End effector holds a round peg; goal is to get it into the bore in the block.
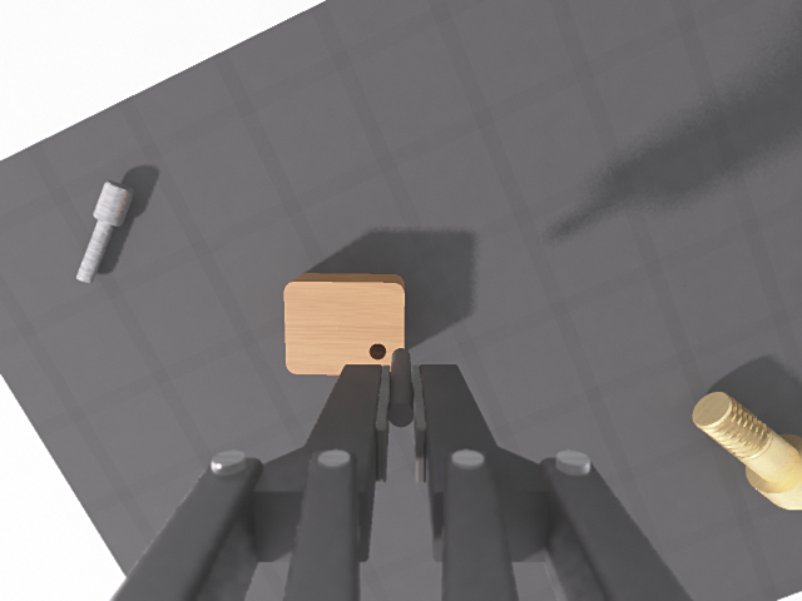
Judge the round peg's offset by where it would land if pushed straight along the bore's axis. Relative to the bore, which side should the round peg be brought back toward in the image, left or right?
Left
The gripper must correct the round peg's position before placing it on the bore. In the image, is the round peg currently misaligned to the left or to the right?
To the right
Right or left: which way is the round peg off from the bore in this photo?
It's off to the right.
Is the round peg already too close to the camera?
Yes
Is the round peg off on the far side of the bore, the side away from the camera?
No
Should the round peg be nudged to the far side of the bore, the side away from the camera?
Yes
